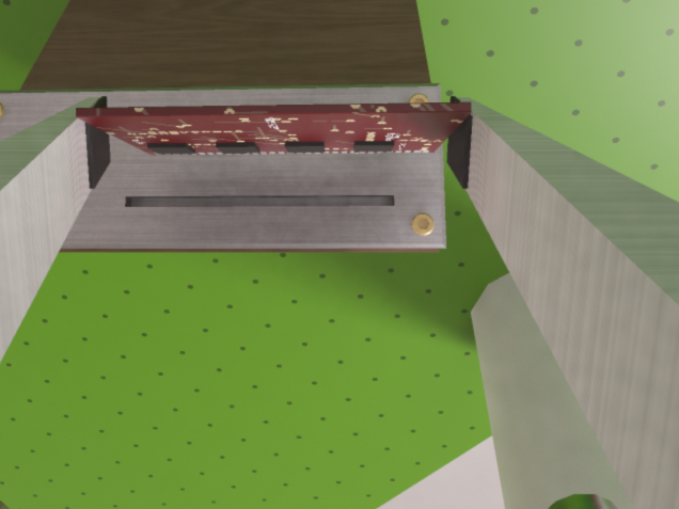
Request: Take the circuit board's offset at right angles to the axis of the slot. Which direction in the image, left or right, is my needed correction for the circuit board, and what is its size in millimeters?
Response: Left, 9 mm
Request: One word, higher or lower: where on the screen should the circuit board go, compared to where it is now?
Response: lower
